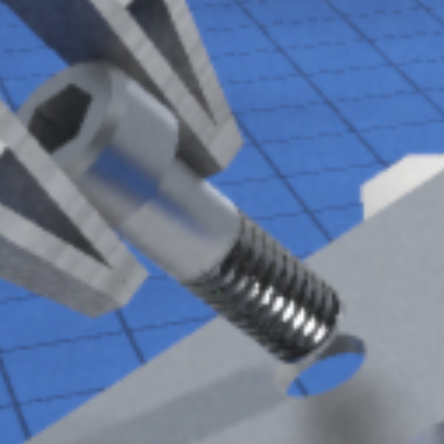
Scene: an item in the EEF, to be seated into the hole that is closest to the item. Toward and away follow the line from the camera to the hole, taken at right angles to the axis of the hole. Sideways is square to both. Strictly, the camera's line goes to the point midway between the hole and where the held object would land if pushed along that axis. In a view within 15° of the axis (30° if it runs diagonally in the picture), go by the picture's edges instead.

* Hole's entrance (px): (320, 364)
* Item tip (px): (309, 327)
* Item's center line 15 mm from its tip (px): (188, 229)
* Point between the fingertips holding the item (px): (171, 227)
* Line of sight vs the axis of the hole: 58 degrees
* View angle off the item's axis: 53 degrees
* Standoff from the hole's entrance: 4.0 mm
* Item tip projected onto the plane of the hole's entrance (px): (328, 362)
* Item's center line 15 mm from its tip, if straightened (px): (234, 183)

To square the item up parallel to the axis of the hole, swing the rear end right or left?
Right

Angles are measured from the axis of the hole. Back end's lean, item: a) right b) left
b

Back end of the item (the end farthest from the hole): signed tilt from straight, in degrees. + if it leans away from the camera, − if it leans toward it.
-8°

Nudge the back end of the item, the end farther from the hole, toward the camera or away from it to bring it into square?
Away from it
